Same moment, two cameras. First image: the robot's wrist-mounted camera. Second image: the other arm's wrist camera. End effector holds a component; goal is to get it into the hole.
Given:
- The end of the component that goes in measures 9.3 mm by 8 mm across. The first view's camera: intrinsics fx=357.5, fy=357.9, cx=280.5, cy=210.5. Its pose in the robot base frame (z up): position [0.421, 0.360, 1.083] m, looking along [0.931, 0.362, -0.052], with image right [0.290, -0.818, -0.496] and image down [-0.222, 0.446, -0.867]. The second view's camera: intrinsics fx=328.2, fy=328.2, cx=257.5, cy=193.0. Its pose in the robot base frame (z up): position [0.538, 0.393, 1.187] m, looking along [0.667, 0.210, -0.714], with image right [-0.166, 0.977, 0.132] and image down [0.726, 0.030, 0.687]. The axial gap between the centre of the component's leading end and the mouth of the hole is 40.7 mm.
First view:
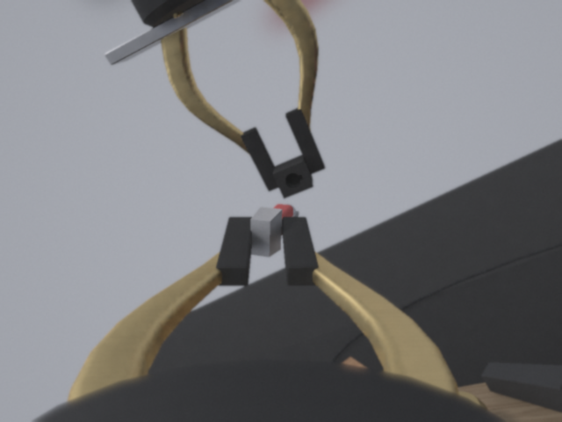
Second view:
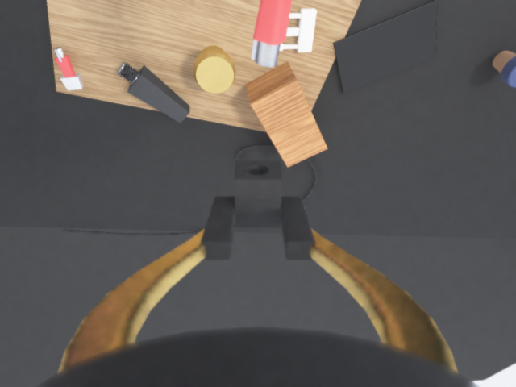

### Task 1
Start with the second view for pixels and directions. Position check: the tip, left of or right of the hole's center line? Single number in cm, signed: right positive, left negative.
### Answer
0.26
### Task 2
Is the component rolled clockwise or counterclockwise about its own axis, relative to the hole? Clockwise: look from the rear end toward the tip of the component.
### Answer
clockwise
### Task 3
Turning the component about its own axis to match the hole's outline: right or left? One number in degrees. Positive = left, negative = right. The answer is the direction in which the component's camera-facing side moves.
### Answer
-25
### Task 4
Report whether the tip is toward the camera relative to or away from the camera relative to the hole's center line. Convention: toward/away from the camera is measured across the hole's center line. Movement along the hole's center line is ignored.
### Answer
away
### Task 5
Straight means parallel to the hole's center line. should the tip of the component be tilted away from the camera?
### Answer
no
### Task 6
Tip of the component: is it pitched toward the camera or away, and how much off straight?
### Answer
Away, 10°
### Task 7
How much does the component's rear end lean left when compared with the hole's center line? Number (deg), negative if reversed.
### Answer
-9
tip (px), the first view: (288, 212)
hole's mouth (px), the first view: (293, 180)
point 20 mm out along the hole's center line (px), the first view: (291, 190)
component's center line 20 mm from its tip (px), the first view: (276, 223)
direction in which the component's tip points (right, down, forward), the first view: [0.28, -0.24, 0.93]
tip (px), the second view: (265, 62)
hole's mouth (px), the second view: (258, 169)
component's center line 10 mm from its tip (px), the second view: (270, 33)
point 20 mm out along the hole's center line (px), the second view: (258, 122)
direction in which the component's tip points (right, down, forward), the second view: [-0.16, 0.74, 0.65]
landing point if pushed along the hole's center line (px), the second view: (264, 165)
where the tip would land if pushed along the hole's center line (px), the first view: (291, 188)
